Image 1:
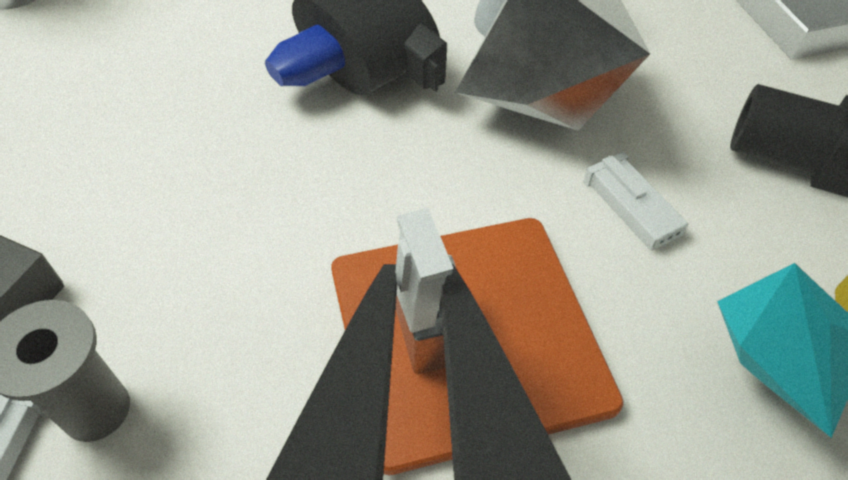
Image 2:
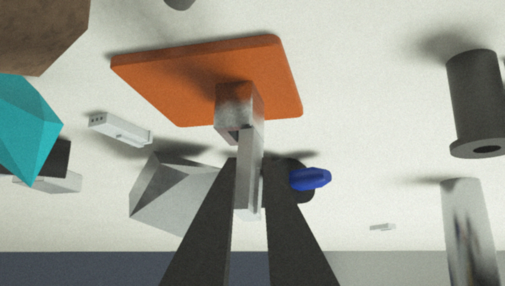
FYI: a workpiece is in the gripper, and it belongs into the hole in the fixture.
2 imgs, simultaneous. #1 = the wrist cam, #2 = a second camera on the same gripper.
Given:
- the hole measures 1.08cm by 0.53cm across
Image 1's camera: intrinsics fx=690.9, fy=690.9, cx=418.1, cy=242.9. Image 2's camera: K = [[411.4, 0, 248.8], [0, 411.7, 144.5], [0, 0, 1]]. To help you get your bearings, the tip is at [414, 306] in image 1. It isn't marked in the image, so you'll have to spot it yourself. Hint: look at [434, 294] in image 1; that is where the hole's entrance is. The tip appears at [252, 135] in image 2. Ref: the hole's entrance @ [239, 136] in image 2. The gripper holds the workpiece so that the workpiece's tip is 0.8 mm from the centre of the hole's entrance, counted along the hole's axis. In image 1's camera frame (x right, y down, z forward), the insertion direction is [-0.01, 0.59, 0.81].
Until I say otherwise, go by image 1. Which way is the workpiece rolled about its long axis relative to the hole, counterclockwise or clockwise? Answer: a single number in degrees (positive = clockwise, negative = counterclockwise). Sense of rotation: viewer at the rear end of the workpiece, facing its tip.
-5
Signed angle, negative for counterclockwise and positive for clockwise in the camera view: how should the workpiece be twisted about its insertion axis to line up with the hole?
5°
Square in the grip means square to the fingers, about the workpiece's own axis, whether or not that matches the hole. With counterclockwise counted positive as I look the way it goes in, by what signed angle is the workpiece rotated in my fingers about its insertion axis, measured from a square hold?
19°
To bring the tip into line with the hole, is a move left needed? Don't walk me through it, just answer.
No
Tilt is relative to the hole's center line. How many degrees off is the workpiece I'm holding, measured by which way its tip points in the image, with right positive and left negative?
-3°
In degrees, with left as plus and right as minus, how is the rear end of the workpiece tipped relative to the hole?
-3°
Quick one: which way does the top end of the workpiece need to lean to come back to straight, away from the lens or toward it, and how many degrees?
Away from the lens, 7°
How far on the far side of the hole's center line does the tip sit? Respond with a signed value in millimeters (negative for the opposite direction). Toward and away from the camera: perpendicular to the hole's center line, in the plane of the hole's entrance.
-3.3
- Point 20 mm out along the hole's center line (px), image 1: [437, 235]
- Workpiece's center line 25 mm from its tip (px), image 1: [424, 244]
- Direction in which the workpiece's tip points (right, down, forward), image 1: [-0.07, 0.48, 0.87]
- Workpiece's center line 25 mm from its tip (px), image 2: [246, 211]
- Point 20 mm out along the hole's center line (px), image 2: [238, 197]
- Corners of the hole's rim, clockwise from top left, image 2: [227, 131], [243, 130], [251, 141], [236, 142]
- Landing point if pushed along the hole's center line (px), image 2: [252, 133]
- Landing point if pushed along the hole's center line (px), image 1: [414, 308]
